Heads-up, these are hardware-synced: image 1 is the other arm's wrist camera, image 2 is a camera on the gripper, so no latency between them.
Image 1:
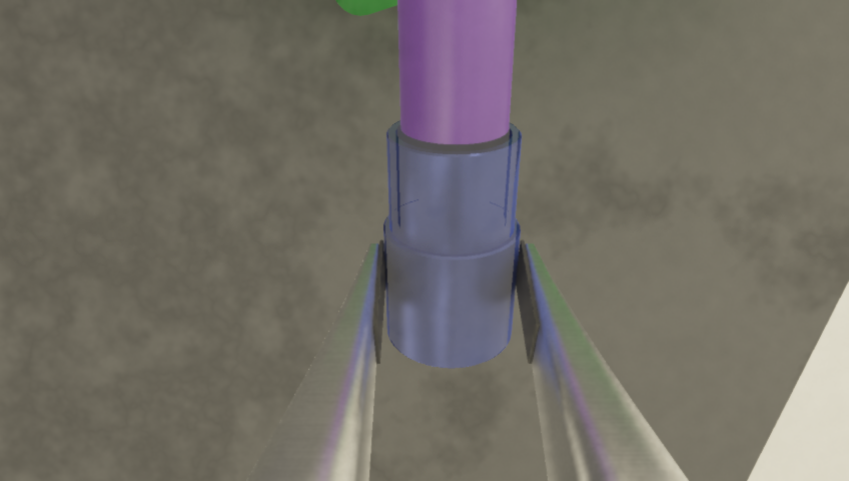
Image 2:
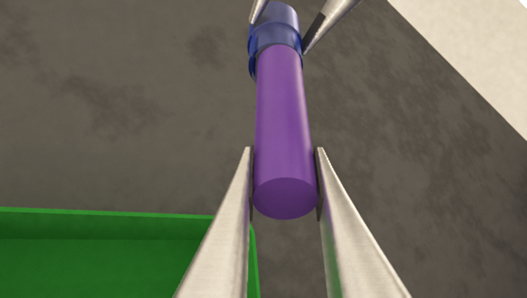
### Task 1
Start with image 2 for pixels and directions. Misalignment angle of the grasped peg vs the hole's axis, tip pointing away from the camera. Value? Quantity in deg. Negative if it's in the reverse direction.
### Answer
-1

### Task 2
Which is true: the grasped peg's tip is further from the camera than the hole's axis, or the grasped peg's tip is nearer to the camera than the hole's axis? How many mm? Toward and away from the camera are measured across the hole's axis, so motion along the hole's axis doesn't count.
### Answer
3.0 mm nearer

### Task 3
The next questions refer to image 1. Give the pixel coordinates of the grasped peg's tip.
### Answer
(454, 126)

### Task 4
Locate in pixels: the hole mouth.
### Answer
(453, 131)

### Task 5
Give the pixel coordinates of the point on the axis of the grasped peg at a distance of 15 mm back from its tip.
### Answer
(455, 56)

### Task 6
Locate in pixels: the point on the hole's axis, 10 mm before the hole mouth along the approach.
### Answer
(454, 87)

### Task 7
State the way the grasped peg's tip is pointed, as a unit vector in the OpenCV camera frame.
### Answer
[0.01, 0.88, 0.47]

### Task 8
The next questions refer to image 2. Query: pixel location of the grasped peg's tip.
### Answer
(279, 64)

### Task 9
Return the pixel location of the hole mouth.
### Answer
(275, 67)

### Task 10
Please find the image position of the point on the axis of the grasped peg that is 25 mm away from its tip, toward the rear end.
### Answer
(280, 89)

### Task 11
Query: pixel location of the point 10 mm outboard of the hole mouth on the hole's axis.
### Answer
(275, 76)

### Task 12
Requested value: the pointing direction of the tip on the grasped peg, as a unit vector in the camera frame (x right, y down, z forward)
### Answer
[0.01, -0.68, 0.74]

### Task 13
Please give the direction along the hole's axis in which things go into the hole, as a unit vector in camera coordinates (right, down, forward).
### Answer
[0.01, -0.67, 0.74]

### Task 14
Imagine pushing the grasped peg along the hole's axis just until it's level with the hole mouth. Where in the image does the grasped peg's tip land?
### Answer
(279, 62)

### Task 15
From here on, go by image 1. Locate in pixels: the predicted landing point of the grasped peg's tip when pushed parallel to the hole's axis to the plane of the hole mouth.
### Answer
(454, 136)
